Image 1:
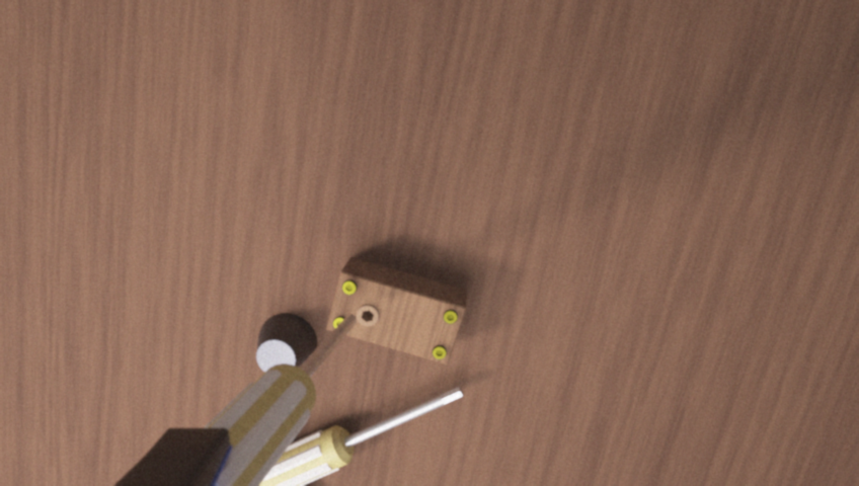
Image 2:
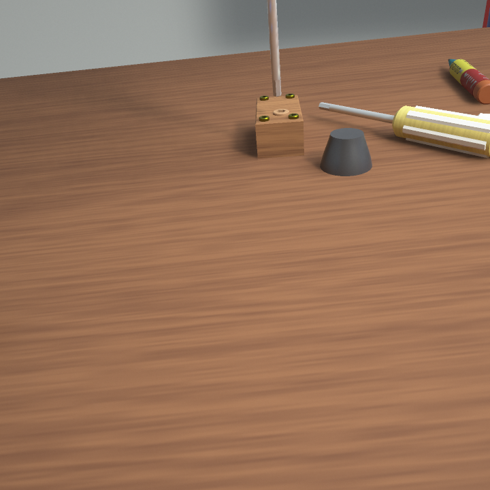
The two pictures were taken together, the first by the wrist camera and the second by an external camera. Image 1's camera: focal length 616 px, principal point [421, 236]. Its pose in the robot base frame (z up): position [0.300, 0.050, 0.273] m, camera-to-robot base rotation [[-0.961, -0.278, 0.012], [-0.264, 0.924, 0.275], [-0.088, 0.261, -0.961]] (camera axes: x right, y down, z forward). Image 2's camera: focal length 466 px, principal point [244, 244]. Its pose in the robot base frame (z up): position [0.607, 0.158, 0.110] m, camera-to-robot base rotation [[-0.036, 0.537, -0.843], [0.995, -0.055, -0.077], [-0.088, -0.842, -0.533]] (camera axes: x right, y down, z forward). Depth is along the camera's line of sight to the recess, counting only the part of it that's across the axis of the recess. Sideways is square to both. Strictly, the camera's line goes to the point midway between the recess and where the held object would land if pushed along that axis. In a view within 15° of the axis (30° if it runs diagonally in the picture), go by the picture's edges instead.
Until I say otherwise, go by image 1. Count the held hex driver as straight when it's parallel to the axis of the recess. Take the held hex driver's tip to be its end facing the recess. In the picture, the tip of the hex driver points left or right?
right

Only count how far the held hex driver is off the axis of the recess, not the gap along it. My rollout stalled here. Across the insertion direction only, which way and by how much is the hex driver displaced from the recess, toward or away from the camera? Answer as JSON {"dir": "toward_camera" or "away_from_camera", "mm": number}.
{"dir": "toward_camera", "mm": 0.9}

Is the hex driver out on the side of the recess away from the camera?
No

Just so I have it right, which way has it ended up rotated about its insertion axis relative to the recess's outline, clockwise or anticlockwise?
Anticlockwise

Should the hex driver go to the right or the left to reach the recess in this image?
The right

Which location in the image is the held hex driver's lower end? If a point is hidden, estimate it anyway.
[351, 319]

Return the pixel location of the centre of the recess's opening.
[367, 316]

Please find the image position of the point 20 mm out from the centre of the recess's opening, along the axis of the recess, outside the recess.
[359, 335]

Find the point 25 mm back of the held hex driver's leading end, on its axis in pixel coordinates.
[332, 341]

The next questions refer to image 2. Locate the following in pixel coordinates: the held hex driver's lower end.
[277, 95]

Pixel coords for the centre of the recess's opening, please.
[280, 111]

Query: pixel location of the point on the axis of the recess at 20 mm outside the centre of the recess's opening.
[279, 78]

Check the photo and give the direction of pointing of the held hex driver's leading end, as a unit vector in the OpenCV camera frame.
[0.10, 0.77, 0.63]

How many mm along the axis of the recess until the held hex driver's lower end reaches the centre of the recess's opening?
11.2 mm

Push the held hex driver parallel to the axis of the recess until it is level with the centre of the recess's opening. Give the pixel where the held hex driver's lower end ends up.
[278, 113]

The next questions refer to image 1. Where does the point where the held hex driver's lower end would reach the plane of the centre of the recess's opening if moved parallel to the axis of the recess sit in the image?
[356, 309]

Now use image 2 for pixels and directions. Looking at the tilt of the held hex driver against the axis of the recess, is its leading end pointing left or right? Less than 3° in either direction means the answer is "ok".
ok
